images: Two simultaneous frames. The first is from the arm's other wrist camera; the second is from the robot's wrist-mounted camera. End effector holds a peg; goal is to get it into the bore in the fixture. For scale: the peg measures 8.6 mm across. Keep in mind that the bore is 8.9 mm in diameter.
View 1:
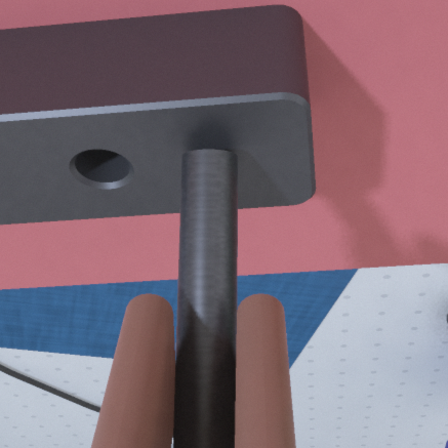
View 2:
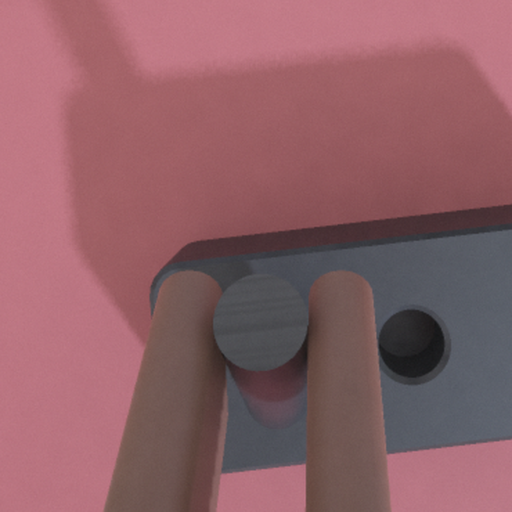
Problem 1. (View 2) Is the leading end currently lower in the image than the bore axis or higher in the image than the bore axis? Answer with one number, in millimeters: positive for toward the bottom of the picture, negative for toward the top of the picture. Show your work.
Leading end at [277, 393], bore at [412, 344]
Gap along the axis ≈ 1.9 mm
Pushed straight in, it lands at [278, 389]
Its miss has a component of 44.5 px toward the bottom of the picture
Scale that way ≈ 7.79 px/mm
Offset = 44.5 / 7.79 = 5.7 mm
=> +5.7
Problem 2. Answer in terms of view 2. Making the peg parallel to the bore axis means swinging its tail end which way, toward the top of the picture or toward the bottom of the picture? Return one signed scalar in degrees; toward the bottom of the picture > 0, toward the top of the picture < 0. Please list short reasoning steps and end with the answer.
Leading end at [277, 393]
30 mm back along its center line: [267, 348]
If it were straight, that would be at [264, 486]
The difference has a component of 128.6 px toward the top of the picture
At about 10.32 px/mm, that's 128.6 / 10.32 = 12.5 mm
Its tail end leans asin(12.5 / 30) = 25° that way, so its leading end points toward the bottom of the picture
=> +25
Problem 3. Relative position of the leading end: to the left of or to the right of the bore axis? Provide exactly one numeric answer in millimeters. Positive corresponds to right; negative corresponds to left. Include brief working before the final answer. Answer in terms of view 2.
Leading end at [277, 393], bore at [412, 344]
Gap along the axis ≈ 1.9 mm
Pushed straight in, it lands at [278, 389]
Its miss has a component of 133.8 px left
Scale that way ≈ 7.54 px/mm
Offset = 133.8 / 7.54 = 17.7 mm
=> -17.7
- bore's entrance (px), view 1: [101, 169]
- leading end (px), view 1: [209, 156]
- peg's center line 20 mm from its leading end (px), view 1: [207, 291]
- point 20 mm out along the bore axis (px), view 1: [81, 281]
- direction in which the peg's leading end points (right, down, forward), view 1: [0.00, -0.94, 0.33]
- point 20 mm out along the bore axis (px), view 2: [429, 389]
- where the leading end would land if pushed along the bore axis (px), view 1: [210, 147]
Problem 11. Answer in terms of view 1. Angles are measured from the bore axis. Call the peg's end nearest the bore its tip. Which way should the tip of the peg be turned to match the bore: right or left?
Right
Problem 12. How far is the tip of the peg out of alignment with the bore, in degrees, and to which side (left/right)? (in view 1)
4 degrees, left
